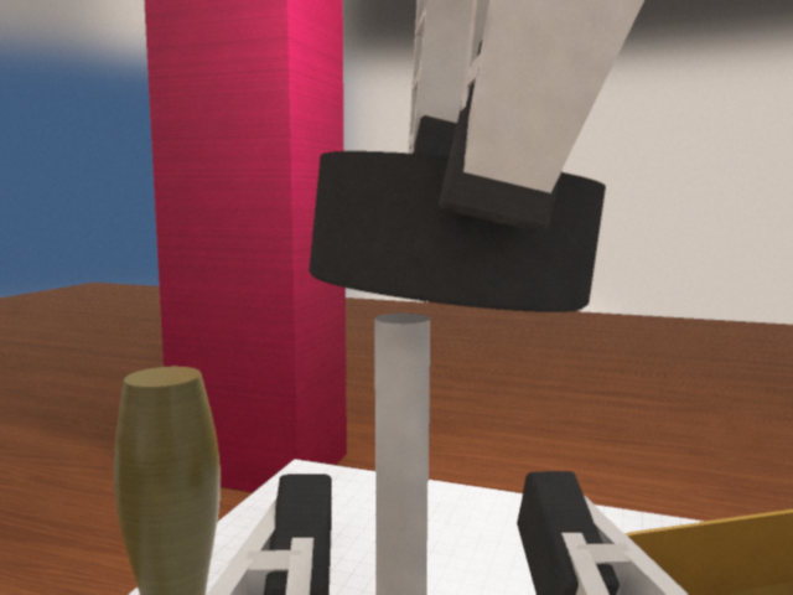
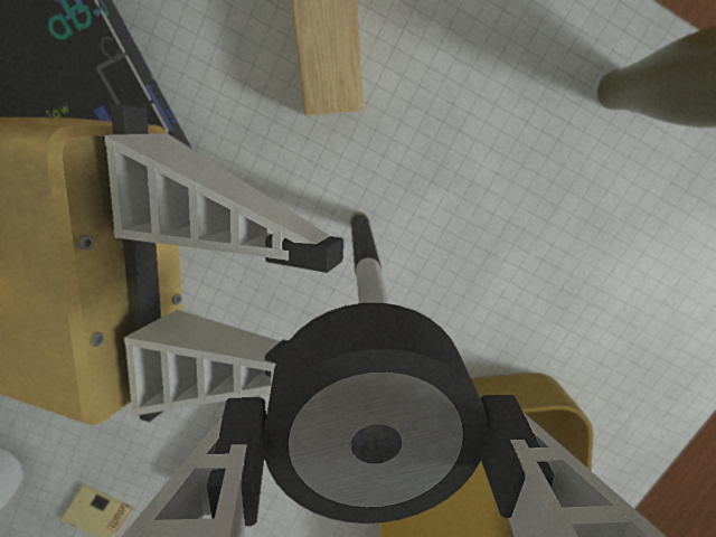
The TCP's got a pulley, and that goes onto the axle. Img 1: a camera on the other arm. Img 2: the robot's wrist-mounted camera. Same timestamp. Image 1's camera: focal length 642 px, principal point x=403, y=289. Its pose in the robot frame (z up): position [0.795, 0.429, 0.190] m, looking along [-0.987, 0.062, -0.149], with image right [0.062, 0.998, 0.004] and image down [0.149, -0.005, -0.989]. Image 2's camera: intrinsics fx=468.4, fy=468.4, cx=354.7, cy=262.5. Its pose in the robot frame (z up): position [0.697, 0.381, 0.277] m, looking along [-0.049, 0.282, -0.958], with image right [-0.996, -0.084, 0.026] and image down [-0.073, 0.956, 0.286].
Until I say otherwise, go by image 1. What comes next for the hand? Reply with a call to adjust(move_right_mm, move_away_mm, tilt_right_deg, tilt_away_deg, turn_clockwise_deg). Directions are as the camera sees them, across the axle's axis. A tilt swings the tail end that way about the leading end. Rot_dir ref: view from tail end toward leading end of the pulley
adjust(-7.7, 2.4, -6, -3, 0)
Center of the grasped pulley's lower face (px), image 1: x=446, y=289
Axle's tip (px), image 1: x=402, y=318
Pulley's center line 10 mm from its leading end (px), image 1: x=453, y=231
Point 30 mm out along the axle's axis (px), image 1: x=403, y=147
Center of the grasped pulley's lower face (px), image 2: x=368, y=385
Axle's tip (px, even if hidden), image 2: x=382, y=348
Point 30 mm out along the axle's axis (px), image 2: x=394, y=418
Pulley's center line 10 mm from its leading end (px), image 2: x=372, y=412
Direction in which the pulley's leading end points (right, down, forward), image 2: [-0.06, -0.39, 0.92]
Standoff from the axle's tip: 5.7 mm
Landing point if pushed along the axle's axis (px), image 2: x=367, y=373
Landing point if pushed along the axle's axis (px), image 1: x=445, y=321
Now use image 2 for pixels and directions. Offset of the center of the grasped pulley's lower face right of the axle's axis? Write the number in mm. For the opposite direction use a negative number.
-4.7
